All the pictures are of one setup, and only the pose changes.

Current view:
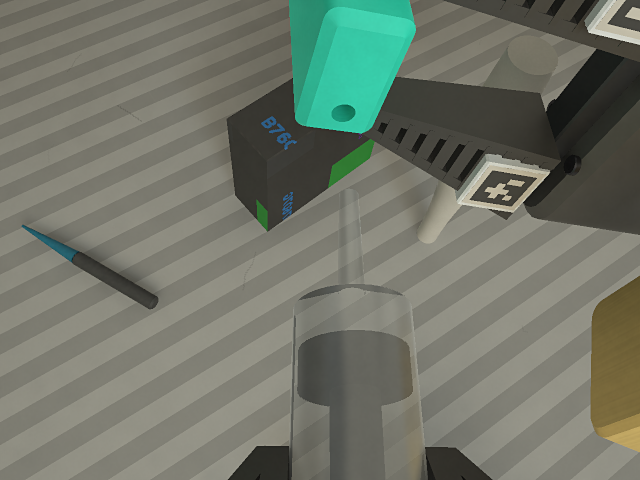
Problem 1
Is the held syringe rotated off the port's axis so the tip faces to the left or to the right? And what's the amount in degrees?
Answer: 4 deg right

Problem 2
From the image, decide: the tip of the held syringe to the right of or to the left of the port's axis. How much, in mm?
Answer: 1 mm left

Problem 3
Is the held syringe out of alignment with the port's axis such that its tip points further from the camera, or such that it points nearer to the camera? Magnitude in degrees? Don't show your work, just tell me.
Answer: 0 deg
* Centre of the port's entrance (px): (343, 113)
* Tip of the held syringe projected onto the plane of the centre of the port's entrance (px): (338, 105)
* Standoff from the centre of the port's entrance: 22 mm

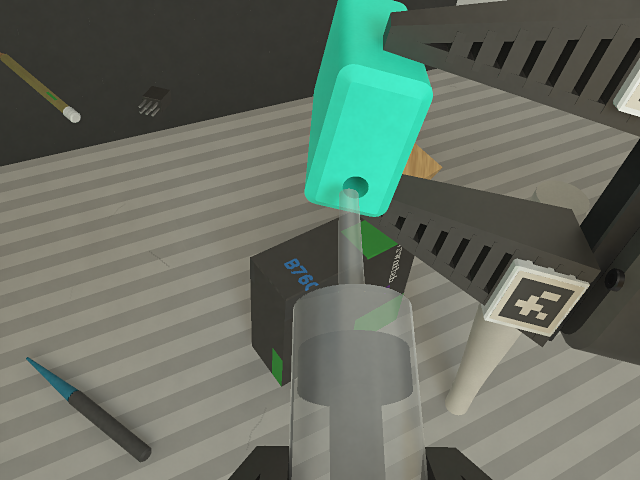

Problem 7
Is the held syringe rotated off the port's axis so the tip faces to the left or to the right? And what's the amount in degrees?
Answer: 0 deg

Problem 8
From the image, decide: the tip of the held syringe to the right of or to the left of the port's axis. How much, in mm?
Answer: 1 mm left

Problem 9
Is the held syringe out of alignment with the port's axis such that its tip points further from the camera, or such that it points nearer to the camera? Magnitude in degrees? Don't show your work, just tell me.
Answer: 20 deg nearer
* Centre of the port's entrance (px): (355, 187)
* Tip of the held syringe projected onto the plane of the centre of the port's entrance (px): (348, 177)
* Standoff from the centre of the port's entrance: 6 mm

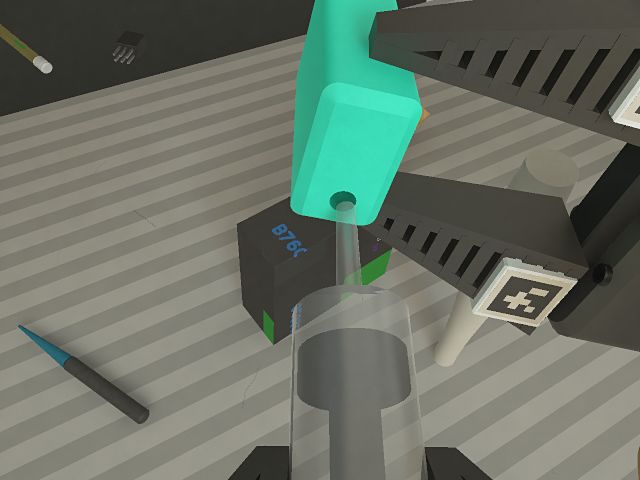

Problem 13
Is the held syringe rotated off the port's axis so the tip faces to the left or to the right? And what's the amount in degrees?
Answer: 0 deg

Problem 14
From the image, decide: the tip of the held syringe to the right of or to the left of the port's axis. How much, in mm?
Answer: 1 mm right

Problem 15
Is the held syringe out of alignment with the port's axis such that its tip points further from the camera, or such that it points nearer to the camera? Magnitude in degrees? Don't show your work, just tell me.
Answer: 7 deg nearer
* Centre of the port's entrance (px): (342, 201)
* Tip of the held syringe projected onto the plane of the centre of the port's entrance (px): (345, 206)
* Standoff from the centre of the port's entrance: 0 mm

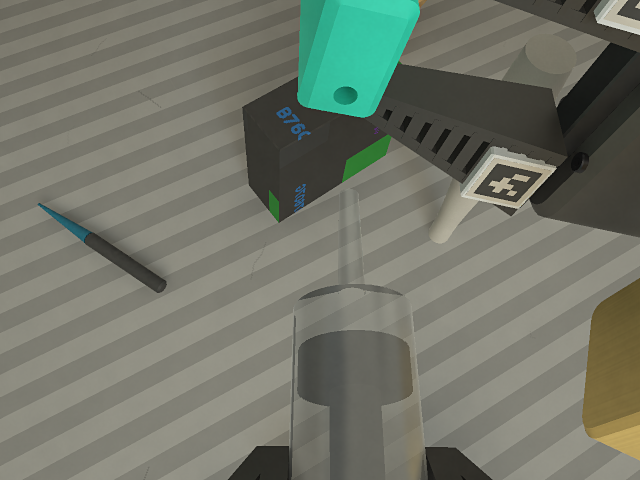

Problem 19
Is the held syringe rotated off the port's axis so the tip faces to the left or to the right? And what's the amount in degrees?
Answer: 0 deg

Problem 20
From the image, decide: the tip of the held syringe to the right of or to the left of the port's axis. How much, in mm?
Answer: 0 mm

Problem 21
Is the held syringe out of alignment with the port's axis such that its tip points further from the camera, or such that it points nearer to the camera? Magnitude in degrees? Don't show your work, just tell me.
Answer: 0 deg
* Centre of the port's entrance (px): (345, 95)
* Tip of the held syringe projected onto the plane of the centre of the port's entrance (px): (345, 95)
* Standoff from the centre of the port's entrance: 25 mm

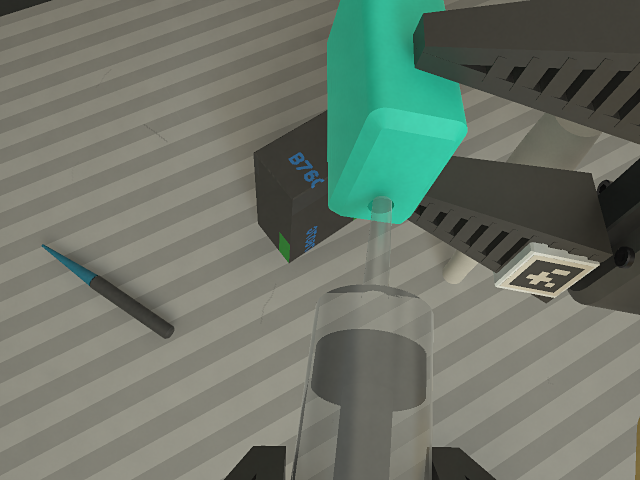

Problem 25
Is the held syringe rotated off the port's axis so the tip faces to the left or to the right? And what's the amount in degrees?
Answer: 7 deg right

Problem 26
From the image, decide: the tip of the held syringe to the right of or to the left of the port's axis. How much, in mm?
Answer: 0 mm

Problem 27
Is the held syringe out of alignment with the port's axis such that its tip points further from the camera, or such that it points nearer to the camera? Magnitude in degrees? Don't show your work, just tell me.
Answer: 3 deg further
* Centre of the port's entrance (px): (380, 205)
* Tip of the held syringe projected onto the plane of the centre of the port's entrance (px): (382, 195)
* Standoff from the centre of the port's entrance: 1 mm

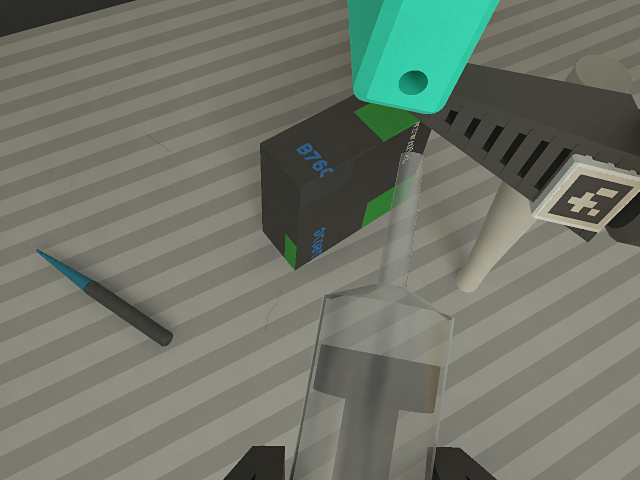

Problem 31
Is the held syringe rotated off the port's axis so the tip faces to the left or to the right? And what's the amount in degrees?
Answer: 17 deg right

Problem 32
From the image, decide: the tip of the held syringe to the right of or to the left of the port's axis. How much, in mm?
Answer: 2 mm left

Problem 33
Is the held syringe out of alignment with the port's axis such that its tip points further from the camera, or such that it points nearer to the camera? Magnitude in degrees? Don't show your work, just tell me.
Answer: 25 deg nearer
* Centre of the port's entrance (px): (413, 83)
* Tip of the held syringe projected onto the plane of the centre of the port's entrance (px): (401, 84)
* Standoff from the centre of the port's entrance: 17 mm

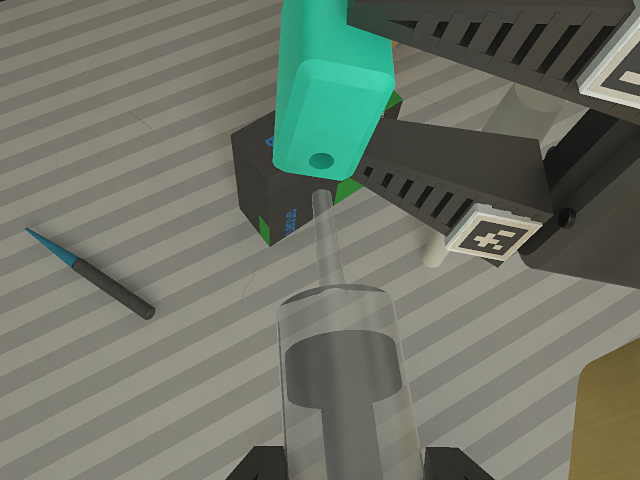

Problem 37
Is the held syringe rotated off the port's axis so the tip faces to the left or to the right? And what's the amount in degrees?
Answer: 6 deg left

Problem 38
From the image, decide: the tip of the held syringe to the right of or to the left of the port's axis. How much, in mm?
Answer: 0 mm

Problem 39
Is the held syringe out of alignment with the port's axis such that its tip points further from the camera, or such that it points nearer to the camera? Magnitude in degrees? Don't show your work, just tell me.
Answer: 0 deg
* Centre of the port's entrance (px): (321, 161)
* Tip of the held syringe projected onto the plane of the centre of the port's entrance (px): (321, 146)
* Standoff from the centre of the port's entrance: 11 mm

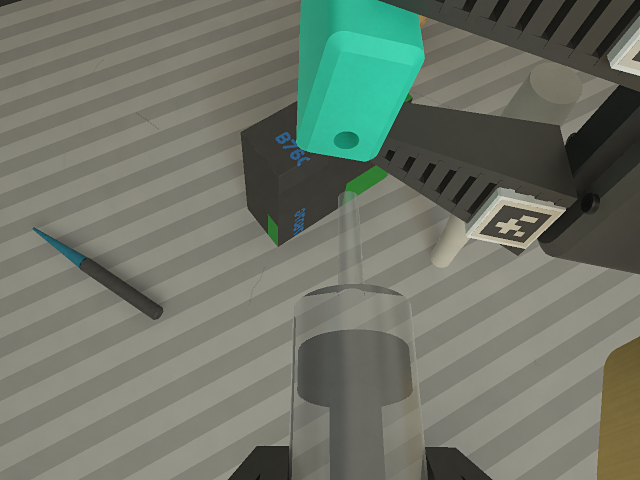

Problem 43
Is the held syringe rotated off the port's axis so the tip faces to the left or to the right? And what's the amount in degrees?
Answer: 0 deg

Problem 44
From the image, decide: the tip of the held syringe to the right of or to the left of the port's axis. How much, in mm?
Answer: 0 mm

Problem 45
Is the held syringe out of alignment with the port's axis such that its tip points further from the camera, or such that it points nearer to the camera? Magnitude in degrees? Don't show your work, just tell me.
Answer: 0 deg
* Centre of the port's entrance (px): (346, 140)
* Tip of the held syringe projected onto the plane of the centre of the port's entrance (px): (346, 141)
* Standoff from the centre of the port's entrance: 13 mm
